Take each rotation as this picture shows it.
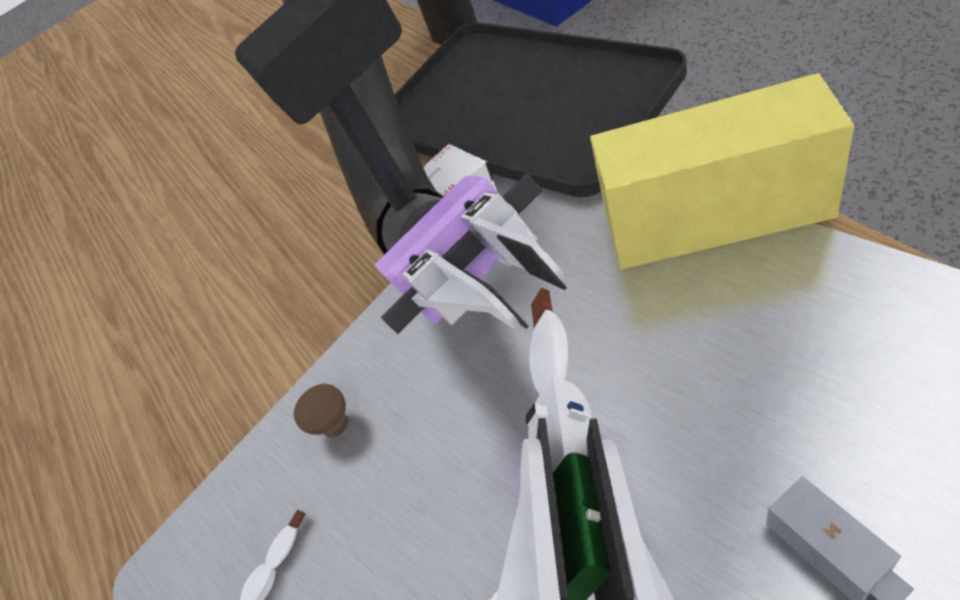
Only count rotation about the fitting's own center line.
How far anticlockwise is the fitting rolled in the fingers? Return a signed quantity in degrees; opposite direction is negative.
-23

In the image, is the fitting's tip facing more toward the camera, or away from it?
Away

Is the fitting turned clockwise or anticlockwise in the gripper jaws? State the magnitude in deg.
23° clockwise
